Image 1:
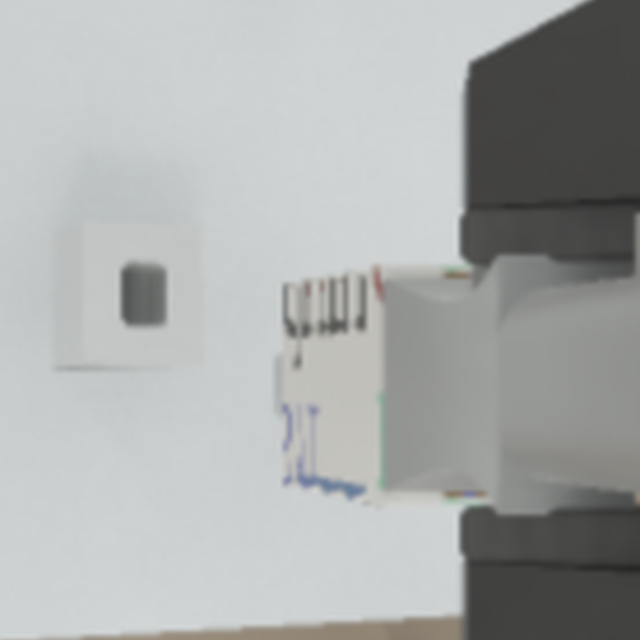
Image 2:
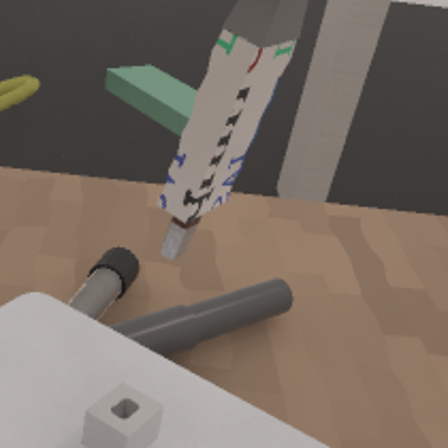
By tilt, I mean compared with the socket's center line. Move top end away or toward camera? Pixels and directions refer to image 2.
away

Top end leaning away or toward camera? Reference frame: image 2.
toward

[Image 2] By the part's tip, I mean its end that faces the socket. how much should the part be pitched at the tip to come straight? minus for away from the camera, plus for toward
+4°

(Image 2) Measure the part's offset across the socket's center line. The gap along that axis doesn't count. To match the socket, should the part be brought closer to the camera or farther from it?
Closer

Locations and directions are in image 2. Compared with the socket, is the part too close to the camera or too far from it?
Too far

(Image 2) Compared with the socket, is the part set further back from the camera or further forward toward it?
Further back

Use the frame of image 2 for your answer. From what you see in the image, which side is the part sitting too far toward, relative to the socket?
The right

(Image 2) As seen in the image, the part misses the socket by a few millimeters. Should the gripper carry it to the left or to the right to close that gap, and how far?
To the left, 3.3 mm

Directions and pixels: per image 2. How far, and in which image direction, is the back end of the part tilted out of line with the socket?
10° to the right

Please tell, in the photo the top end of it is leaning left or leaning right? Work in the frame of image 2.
right

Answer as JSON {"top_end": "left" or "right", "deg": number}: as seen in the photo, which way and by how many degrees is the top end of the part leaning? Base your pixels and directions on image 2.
{"top_end": "right", "deg": 10}
